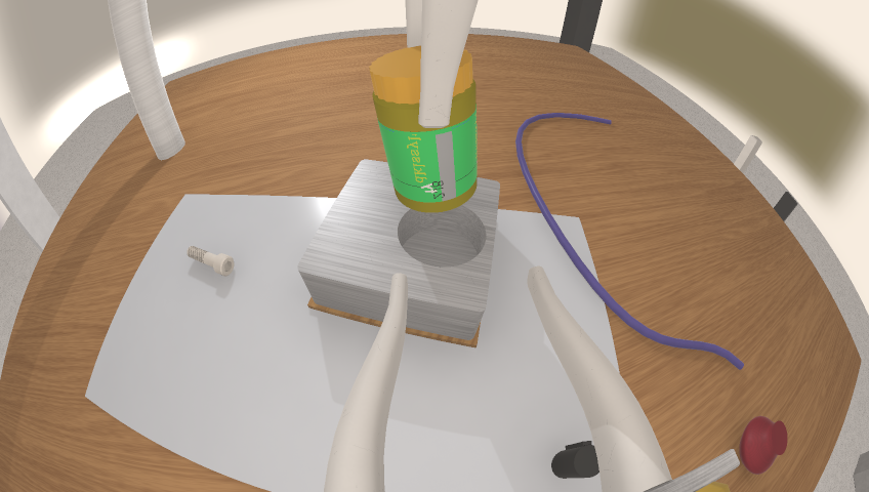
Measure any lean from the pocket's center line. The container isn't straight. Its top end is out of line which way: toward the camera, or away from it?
toward
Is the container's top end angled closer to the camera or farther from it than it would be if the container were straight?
It's angled closer to the camera.
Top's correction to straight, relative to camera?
2° away from the camera.
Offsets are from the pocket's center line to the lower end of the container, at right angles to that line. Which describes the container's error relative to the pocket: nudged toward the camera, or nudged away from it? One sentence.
It's nudged away from the camera.
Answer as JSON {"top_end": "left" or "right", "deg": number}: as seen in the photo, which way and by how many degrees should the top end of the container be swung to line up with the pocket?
{"top_end": "right", "deg": 8}
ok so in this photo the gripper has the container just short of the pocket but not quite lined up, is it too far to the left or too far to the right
too far to the left
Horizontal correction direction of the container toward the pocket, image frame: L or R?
R
